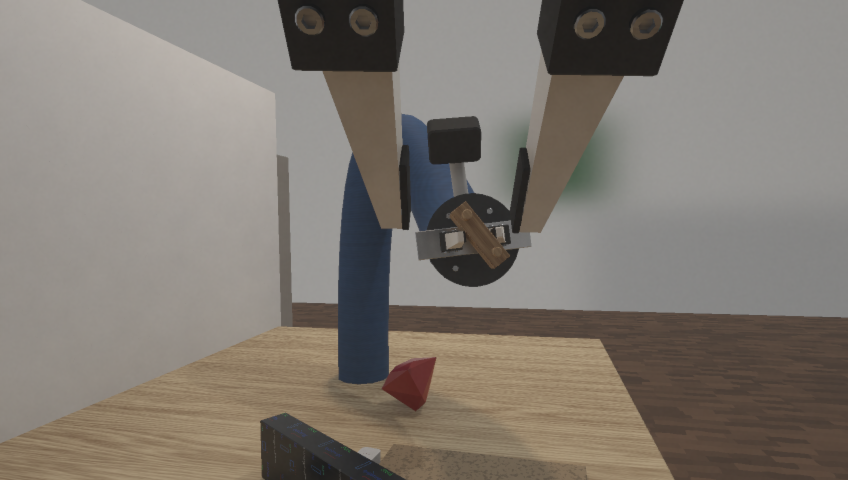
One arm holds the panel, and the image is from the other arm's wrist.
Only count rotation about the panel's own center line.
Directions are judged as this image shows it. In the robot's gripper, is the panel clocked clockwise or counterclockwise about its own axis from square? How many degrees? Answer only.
Counterclockwise, 32°
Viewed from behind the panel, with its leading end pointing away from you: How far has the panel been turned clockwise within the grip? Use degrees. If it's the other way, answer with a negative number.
+32
